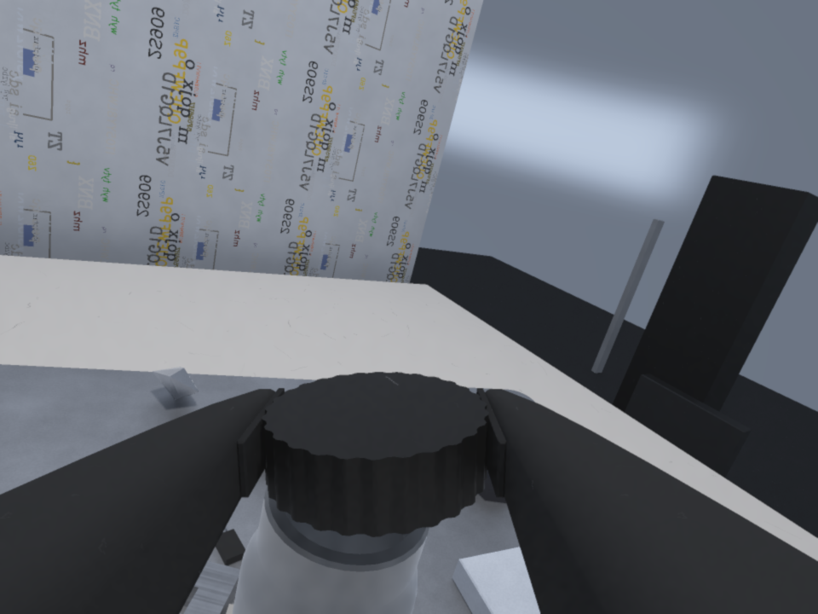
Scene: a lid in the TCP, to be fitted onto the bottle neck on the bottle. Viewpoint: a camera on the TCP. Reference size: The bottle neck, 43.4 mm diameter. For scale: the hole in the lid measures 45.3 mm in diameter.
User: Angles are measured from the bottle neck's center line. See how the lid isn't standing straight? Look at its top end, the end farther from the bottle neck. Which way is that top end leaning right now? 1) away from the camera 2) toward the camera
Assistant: 1
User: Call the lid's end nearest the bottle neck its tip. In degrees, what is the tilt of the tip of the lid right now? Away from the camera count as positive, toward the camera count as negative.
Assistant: -7°
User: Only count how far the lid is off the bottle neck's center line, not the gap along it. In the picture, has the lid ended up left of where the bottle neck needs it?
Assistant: No
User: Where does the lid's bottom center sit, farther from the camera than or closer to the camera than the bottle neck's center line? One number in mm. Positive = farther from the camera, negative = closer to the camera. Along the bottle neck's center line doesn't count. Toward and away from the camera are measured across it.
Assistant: -7.6
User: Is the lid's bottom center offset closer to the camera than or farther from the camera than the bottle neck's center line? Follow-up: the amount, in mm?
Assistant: 7.6 mm closer
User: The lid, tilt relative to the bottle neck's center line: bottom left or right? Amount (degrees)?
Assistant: 15° right
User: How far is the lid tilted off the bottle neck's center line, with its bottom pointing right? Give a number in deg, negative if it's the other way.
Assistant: 15
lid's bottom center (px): [378, 467]
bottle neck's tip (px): [350, 497]
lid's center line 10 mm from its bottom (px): [377, 427]
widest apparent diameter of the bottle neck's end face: 161 px
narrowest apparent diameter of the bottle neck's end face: 114 px
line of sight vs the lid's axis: 61°
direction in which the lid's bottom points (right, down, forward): [0.00, 0.98, 0.18]
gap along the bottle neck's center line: 16.8 mm
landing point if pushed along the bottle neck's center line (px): [362, 523]
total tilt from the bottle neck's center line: 16°
